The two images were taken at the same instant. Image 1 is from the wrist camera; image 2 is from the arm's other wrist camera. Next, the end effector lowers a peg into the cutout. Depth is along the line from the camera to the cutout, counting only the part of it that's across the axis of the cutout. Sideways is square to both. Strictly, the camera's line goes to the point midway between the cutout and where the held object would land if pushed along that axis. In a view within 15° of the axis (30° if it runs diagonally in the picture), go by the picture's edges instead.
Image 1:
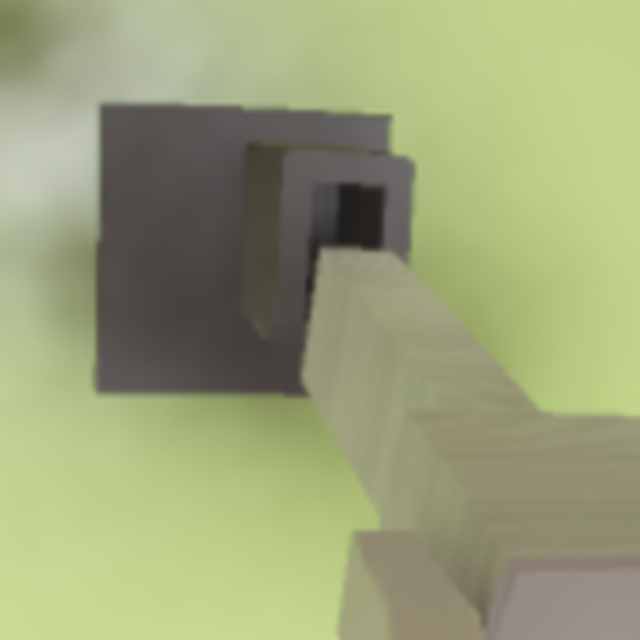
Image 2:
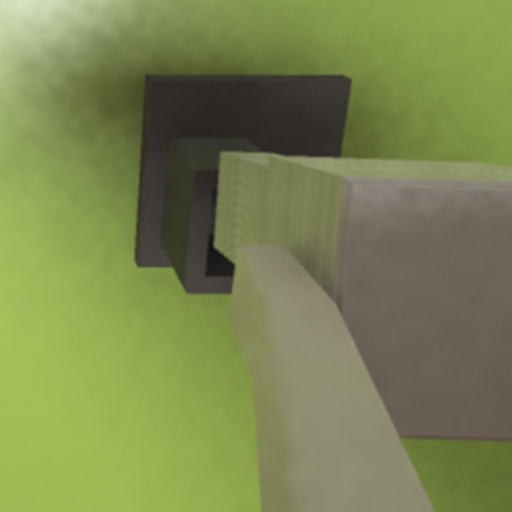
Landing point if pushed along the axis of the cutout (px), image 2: (238, 196)
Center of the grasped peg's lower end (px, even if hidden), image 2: (241, 199)
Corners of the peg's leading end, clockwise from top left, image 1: (323, 251), (384, 255), (364, 373), (305, 371)
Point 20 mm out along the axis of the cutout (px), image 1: (381, 272)
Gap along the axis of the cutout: 2 mm
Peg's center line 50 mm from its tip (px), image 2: (316, 238)
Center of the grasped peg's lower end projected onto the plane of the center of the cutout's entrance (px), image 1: (341, 311)
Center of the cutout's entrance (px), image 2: (234, 233)
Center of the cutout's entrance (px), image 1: (345, 253)
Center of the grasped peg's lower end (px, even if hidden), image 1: (344, 314)
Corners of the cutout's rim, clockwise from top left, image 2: (213, 188), (265, 188), (254, 276), (204, 276)
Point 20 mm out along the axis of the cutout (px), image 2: (258, 264)
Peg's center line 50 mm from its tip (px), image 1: (447, 454)

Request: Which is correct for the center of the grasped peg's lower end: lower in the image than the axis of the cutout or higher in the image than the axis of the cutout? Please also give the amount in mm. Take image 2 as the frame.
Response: Higher, 10 mm

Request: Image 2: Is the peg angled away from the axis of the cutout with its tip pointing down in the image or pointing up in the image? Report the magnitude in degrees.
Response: Down, 10.9 deg
